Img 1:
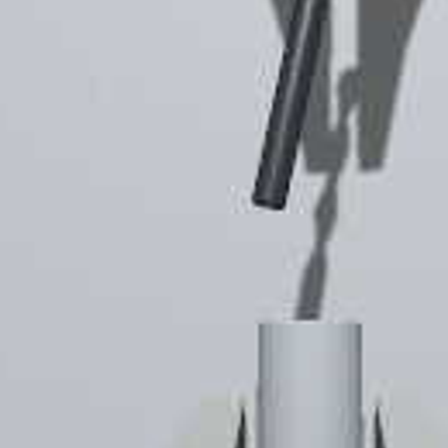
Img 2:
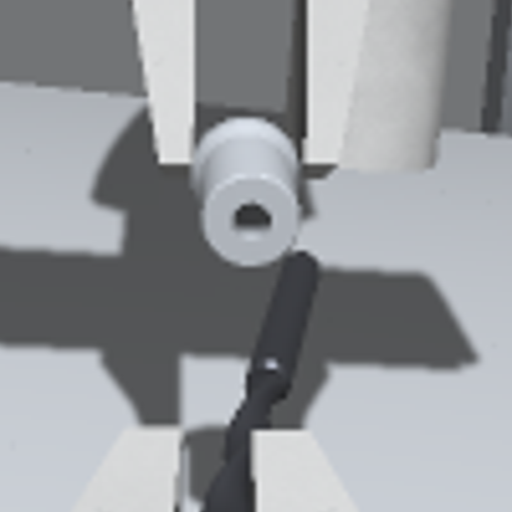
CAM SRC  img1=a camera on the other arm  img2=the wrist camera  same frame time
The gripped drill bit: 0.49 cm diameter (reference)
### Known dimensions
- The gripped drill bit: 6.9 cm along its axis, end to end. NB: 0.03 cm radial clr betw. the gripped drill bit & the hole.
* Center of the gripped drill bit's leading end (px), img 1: (267,207)

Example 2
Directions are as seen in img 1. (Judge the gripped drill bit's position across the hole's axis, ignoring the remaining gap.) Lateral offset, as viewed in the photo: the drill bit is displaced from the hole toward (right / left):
Left

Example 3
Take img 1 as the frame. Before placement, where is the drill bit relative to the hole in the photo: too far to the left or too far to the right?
It's too far to the left.
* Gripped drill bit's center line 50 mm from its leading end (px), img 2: (237,486)
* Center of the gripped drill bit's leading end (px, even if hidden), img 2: (302,267)
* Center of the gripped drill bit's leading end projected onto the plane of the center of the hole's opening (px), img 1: (266,320)
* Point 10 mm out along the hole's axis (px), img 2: (254,249)
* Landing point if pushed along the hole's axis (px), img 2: (292,223)
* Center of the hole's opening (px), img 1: (309,320)
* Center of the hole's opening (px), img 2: (251,221)
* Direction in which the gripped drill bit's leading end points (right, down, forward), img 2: [0.15, -0.18, 0.97]
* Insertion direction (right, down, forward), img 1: [0.00, 0.97, -0.24]
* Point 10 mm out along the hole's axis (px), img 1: (309,244)
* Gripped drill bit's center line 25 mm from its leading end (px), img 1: (303,37)

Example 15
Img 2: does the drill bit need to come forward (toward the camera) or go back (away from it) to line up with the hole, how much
forward, 1.3 mm
